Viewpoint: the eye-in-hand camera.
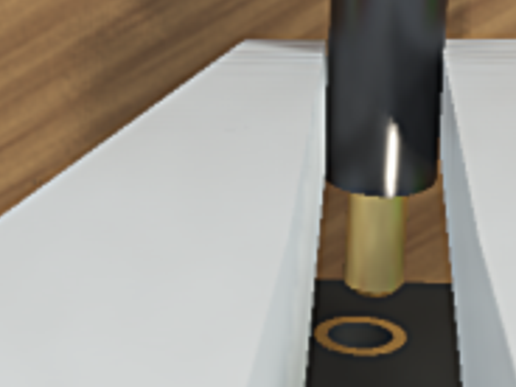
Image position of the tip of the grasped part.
(373, 287)
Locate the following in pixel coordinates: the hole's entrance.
(360, 335)
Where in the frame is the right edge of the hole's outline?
(393, 337)
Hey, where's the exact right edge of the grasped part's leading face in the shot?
(394, 288)
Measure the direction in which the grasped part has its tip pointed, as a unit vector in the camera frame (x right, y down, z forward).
[-0.05, 0.97, 0.23]
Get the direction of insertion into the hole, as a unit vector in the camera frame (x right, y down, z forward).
[-0.05, 0.99, 0.16]
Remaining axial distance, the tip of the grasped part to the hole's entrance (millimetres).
3.7 mm
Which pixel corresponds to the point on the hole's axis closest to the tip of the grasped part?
(362, 296)
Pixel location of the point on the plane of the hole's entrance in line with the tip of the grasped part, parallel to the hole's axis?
(370, 326)
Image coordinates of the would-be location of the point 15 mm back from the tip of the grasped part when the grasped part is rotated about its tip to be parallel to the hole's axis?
(382, 128)
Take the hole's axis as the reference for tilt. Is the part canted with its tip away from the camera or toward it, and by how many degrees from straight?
Tip away from the camera, 4.1°
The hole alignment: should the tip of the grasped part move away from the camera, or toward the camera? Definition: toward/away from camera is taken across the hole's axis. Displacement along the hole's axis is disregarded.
Toward
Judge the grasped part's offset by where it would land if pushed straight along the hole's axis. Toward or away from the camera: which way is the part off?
Away from the camera
